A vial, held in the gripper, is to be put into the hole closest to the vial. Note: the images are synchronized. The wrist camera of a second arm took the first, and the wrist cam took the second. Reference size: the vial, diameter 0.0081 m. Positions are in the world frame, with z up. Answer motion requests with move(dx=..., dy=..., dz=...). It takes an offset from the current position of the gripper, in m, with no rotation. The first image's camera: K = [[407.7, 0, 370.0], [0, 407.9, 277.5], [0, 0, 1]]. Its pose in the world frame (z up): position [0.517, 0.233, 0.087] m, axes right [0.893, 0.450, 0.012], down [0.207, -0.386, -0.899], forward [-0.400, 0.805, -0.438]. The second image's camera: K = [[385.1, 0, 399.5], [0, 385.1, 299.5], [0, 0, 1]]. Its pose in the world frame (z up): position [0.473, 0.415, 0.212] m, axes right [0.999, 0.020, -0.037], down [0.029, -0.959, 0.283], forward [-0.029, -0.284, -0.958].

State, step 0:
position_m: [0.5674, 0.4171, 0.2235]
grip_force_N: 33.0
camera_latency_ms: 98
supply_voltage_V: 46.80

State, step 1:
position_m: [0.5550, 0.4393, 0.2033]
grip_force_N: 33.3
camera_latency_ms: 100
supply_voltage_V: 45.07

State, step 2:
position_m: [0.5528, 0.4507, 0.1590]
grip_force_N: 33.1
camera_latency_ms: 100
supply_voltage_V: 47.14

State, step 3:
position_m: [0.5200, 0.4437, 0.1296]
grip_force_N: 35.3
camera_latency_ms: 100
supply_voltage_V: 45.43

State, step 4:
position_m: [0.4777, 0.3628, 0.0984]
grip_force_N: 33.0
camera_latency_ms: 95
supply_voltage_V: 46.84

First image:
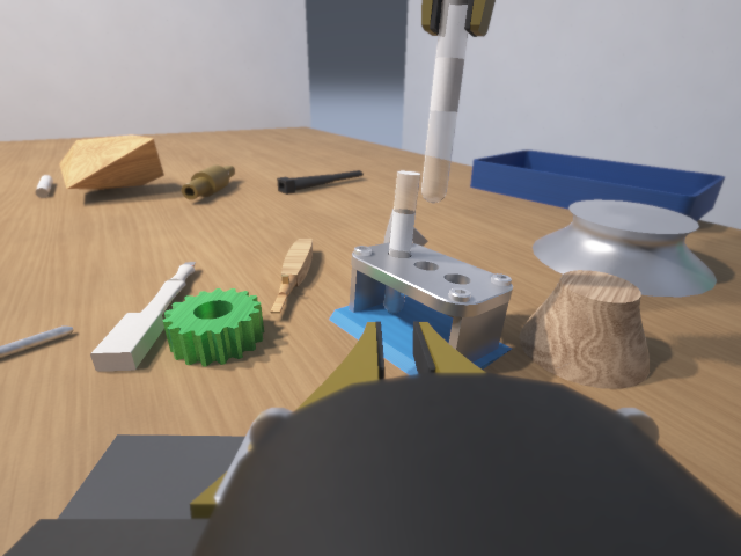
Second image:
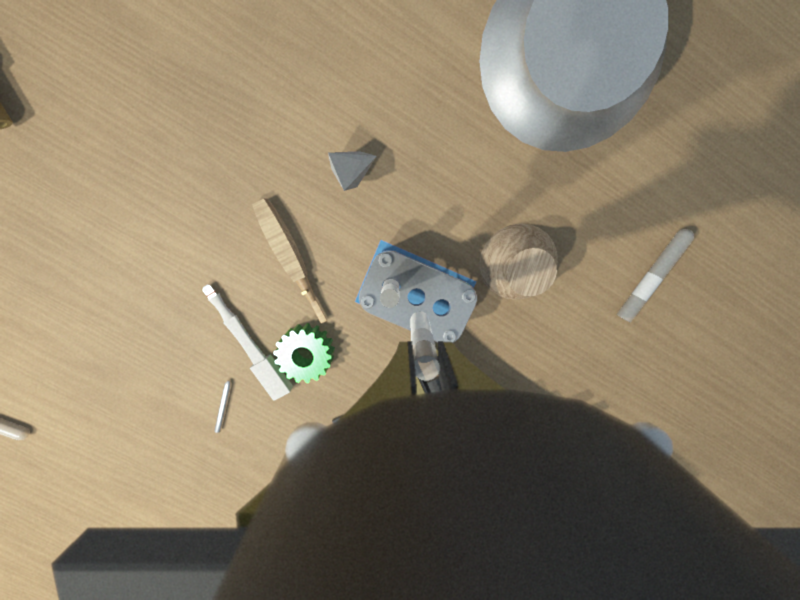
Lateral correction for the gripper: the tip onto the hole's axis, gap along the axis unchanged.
move(dx=-0.0004, dy=0.0048, dz=-0.0004)
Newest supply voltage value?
46.84 V
